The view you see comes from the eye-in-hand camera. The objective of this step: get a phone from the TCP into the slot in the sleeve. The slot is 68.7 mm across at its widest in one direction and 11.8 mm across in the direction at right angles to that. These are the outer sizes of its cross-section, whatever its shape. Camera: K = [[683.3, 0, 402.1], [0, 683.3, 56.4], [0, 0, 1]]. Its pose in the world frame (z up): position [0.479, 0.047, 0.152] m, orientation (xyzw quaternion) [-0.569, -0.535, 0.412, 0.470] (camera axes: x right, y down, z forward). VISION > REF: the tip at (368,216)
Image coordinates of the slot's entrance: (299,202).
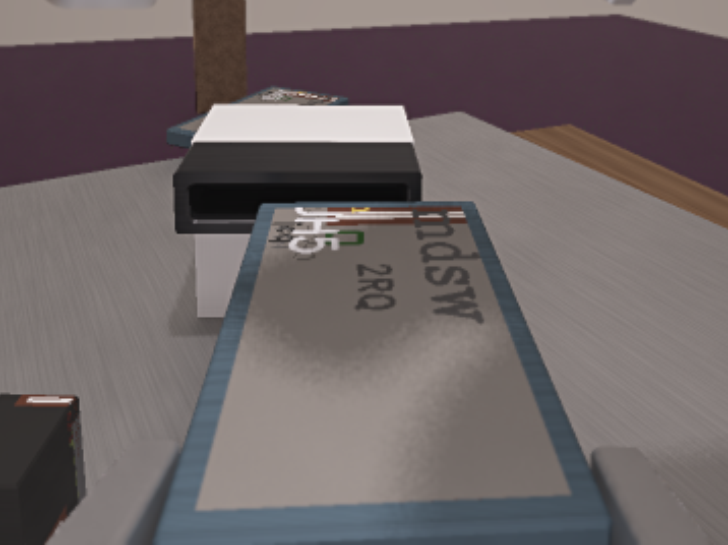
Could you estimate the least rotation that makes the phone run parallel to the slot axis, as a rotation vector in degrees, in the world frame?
[0, 2, 1]
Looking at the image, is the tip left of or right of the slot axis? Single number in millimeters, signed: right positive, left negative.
21.7
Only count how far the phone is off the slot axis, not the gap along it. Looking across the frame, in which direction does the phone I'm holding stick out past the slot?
To the right.
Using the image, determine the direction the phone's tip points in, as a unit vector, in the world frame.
[-1.00, 0.02, -0.03]
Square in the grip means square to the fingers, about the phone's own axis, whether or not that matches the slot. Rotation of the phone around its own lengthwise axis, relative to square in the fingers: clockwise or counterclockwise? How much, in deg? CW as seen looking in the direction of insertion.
0°
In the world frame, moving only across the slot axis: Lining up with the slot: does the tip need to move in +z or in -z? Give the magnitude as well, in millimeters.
+z, 2.7 mm
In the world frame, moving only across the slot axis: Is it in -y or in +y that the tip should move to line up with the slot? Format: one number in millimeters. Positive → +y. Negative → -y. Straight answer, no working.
-21.7
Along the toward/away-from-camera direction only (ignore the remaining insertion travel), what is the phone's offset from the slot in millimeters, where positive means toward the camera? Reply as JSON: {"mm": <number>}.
{"mm": -2.6}
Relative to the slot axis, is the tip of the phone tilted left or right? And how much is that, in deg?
right, 1°
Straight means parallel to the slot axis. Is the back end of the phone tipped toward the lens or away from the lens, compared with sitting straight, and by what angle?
Toward the lens, 2°
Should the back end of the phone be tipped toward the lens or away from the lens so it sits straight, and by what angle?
Away from the lens, 2°
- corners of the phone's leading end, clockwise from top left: (263,205), (471,203), (470,227), (264,229)
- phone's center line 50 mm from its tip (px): (373,303)
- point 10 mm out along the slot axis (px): (297,217)
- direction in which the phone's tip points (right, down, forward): [-0.07, -0.20, 0.98]
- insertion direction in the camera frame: [-0.09, -0.22, 0.97]
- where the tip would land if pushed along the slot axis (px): (368,210)
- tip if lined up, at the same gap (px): (299,208)
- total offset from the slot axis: 21.9 mm
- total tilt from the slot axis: 2°
